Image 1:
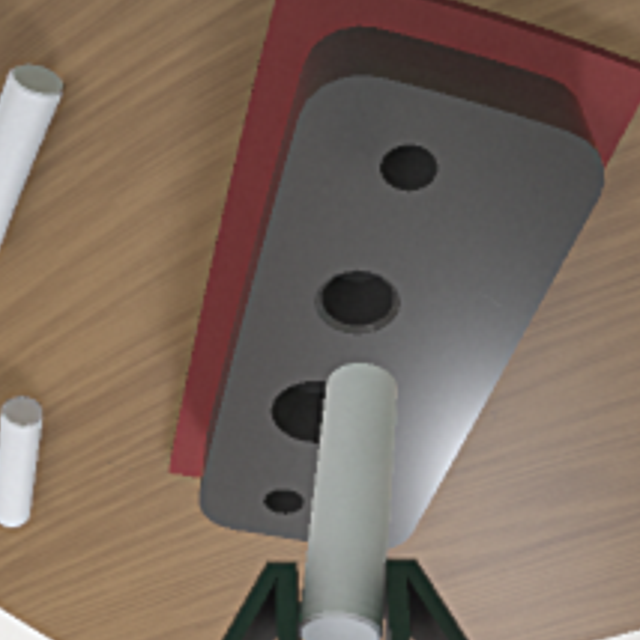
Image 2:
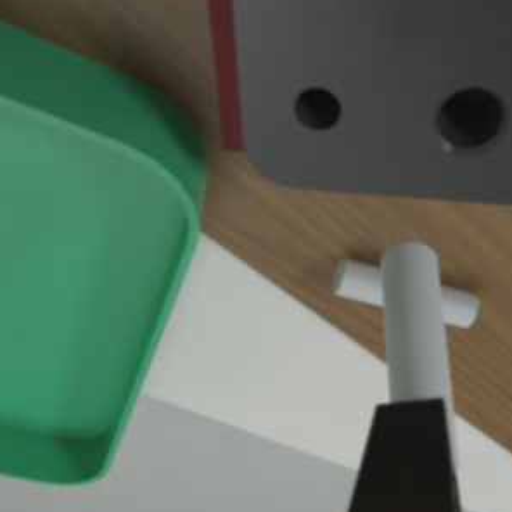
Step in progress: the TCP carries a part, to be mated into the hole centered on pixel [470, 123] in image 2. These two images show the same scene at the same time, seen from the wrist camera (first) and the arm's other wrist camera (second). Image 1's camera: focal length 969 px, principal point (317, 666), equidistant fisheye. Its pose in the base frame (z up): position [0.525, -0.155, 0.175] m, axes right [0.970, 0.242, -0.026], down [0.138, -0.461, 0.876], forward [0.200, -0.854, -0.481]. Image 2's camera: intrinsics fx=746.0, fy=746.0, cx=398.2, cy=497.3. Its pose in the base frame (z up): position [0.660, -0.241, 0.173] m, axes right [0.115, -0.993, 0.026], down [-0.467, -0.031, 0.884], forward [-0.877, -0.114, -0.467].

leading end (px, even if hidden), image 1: (362, 385)
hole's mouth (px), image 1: (357, 303)
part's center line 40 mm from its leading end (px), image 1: (343, 601)
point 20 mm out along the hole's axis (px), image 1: (357, 372)
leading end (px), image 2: (408, 261)
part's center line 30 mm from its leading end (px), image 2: (420, 393)
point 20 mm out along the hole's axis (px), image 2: (477, 187)
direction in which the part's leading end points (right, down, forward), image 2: [-0.06, -0.91, 0.41]
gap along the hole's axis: 38.4 mm
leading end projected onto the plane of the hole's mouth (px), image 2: (402, 131)
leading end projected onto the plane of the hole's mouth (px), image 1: (361, 243)
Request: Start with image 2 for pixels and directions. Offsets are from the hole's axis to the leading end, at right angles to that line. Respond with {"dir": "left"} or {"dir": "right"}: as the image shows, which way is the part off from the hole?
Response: {"dir": "left"}
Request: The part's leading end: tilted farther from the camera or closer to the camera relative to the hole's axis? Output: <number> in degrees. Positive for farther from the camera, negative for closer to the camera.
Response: -4
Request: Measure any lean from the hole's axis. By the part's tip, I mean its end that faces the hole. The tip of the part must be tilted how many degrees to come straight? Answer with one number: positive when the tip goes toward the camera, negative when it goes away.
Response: -4°
